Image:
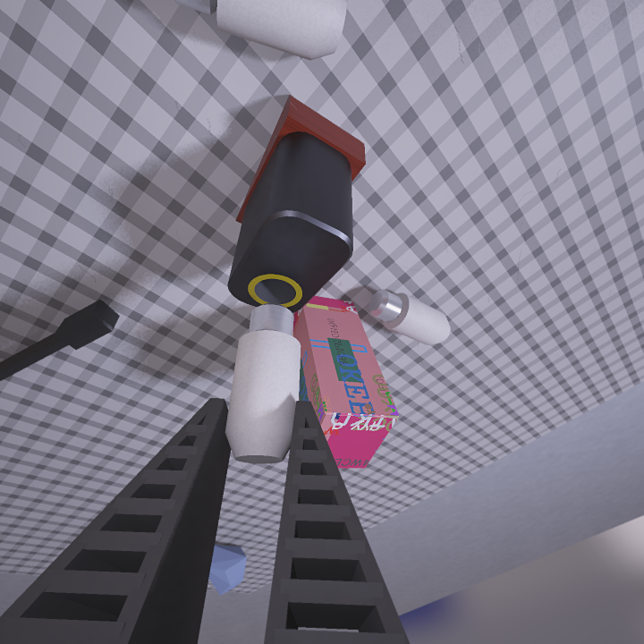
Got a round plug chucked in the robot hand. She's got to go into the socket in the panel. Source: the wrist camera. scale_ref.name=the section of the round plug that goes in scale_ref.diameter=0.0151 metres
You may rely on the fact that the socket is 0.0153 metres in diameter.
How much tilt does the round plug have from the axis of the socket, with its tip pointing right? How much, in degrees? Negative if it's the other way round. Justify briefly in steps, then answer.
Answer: Tip at [273, 311]
50 mm back along its center line: [259, 458]
If it were straight, that would be at [253, 457]
The difference has a component of 5.8 px right
At about 3.59 px/mm, that's 5.8 / 3.59 = 1.6 mm
Its tail end leans asin(1.6 / 50) = 2° that way, so its tip points left
Answer: -2
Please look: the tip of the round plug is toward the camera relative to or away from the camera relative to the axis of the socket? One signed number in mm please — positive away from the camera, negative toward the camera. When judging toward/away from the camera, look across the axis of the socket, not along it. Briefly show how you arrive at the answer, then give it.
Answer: Tip at [273, 311], socket at [275, 292]
Gap along the axis ≈ 7.3 mm
Pushed straight in, it lands at [275, 295]
Its miss has a component of 3.0 px away from the camera
Scale that way ≈ 1.63 px/mm
Offset = 3.0 / 1.63 = 1.8 mm
Answer: 1.8
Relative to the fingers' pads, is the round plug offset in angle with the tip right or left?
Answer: Left
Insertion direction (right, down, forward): [0.03, -0.84, 0.54]
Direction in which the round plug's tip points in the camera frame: [0.00, -0.85, 0.52]
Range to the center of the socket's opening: 12.7 cm
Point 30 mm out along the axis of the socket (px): [265, 366]
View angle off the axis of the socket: 53 deg
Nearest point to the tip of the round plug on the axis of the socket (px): [273, 308]
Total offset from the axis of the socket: 1.8 mm
